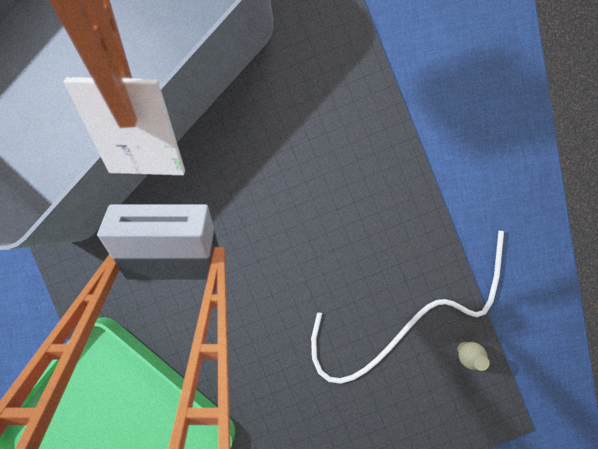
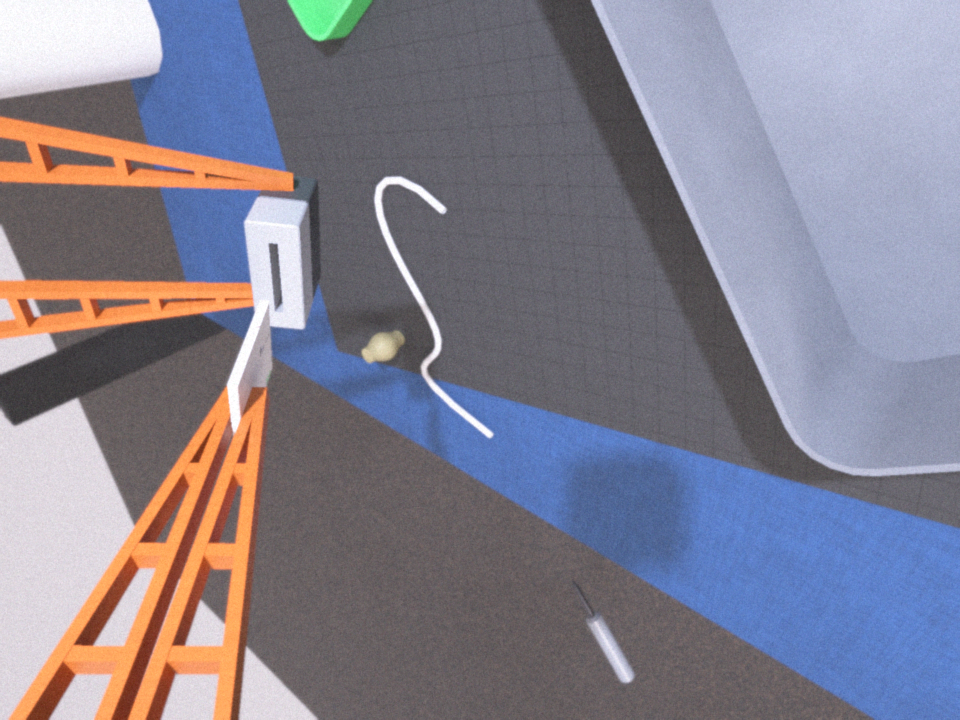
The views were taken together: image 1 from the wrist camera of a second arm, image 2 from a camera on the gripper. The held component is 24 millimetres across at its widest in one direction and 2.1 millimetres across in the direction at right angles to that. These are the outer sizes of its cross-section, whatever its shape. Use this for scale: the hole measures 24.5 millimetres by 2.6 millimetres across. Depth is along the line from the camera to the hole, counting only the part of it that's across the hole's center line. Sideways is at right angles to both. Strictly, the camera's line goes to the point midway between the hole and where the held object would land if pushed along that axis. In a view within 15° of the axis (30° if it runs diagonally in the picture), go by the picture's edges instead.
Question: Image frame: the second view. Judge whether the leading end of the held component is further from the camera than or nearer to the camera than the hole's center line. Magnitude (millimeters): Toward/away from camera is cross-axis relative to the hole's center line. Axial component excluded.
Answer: Further, 2.7 mm
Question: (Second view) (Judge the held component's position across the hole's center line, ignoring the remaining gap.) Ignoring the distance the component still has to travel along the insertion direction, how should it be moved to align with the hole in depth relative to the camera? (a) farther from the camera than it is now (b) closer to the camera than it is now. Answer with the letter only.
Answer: b
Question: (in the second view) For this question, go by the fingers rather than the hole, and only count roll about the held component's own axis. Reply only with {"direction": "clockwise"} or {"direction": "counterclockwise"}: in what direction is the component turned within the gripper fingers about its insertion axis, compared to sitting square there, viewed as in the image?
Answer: {"direction": "clockwise"}
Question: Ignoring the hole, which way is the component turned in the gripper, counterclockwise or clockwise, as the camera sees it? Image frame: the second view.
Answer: It's turned clockwise in the gripper.
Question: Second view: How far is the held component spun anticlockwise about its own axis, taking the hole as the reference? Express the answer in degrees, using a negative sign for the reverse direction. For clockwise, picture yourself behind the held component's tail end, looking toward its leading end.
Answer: -3
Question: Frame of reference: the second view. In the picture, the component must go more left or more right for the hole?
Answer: More left
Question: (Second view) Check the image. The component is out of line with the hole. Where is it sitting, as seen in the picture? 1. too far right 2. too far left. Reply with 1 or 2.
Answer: 1
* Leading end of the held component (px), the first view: (147, 172)
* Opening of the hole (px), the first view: (153, 219)
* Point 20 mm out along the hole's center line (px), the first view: (135, 179)
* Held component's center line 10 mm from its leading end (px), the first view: (137, 147)
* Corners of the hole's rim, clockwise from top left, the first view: (120, 216), (188, 216), (187, 222), (118, 222)
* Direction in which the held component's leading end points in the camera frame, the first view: [0.00, 0.64, 0.77]
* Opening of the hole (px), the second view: (276, 279)
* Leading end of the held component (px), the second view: (266, 335)
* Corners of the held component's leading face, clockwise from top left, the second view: (260, 299), (269, 300), (272, 367), (264, 366)
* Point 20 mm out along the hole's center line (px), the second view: (259, 321)
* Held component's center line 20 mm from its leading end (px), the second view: (248, 386)
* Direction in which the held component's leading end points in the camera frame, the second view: [-0.03, -0.67, 0.74]
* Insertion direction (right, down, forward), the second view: [-0.01, -0.67, 0.75]
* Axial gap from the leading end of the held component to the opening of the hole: 21.2 mm
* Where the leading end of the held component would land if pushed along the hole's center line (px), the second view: (283, 289)
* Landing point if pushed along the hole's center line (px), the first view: (164, 215)
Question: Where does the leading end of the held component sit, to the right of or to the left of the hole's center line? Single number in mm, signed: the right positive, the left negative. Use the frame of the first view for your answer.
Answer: 4.0
